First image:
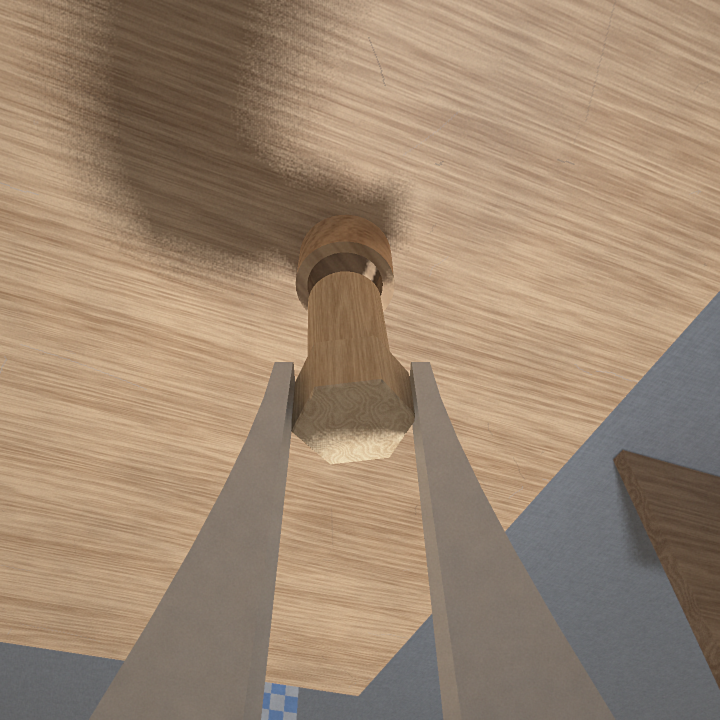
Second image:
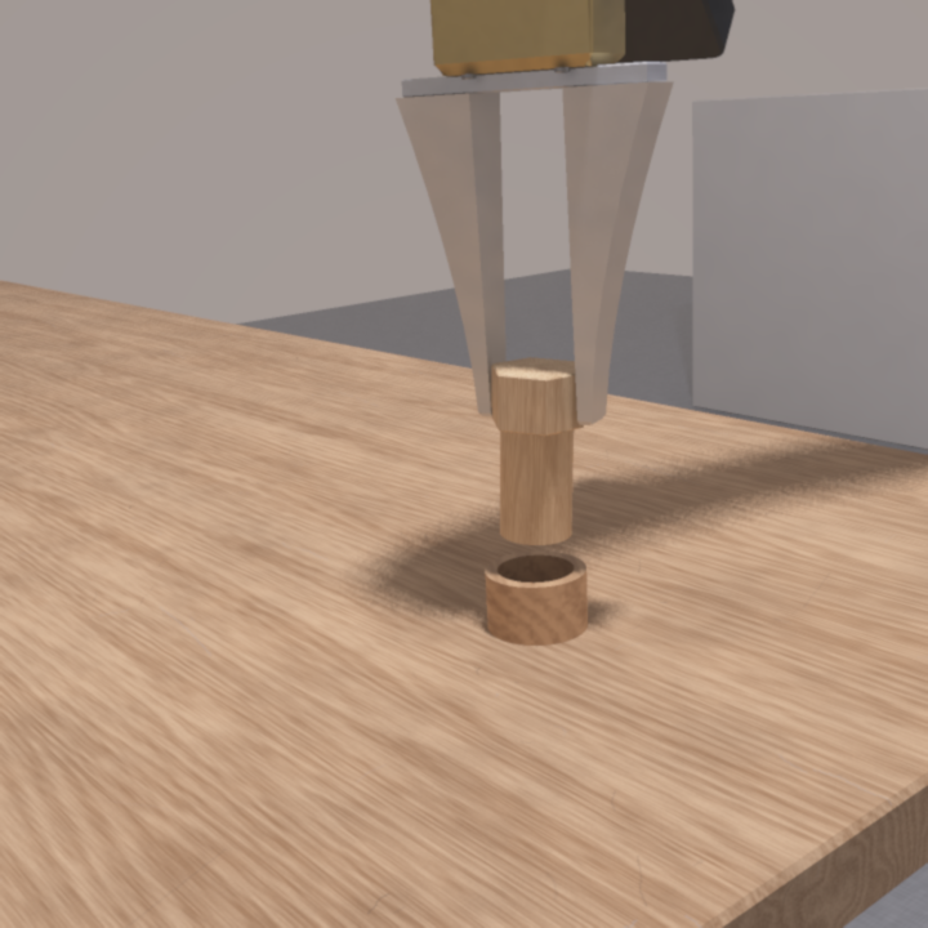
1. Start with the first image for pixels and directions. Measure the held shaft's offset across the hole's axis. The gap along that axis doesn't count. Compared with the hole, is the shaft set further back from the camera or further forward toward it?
Further forward
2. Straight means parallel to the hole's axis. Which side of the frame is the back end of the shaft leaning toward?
Right
